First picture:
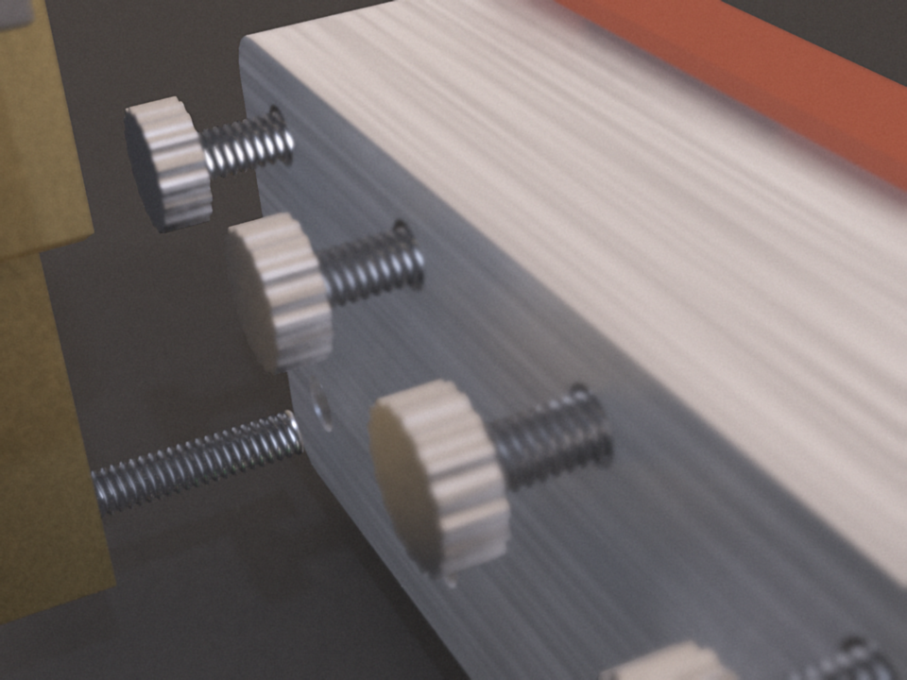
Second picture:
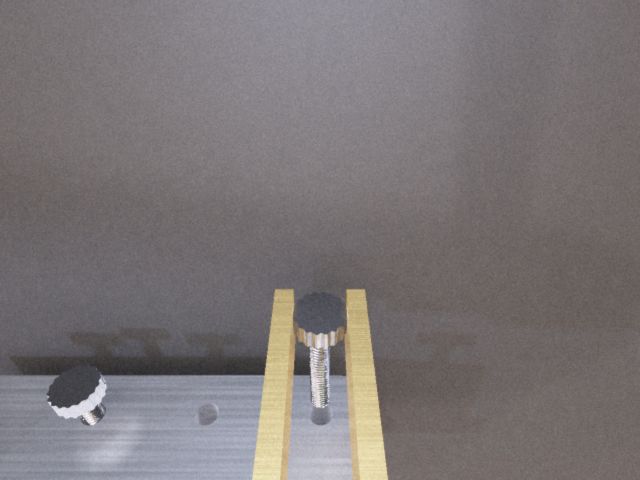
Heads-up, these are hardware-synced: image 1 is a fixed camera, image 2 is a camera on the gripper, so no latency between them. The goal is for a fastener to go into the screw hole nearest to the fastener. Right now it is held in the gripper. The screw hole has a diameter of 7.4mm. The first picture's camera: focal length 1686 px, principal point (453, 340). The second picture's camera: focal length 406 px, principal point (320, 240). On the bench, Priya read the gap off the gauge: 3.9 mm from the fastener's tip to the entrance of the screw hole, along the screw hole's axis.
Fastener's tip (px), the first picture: (295, 431)
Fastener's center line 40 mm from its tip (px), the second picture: (319, 315)
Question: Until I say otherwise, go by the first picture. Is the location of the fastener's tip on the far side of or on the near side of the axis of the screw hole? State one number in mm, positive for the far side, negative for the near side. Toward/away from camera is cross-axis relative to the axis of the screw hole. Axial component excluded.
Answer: 1.2
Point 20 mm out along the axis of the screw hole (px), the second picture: (320, 378)
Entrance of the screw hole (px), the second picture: (320, 414)
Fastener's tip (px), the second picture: (319, 399)
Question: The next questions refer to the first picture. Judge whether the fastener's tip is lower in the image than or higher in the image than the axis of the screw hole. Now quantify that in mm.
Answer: Lower, 2.4 mm
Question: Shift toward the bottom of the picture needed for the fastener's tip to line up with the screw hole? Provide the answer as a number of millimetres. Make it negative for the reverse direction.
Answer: -2.4
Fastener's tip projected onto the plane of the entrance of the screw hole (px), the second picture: (319, 406)
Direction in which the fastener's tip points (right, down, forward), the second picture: [0.00, 0.78, 0.62]
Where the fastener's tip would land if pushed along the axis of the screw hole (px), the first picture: (324, 422)
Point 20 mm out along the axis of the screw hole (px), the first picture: (167, 452)
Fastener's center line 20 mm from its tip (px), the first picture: (140, 480)
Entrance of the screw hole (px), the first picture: (320, 403)
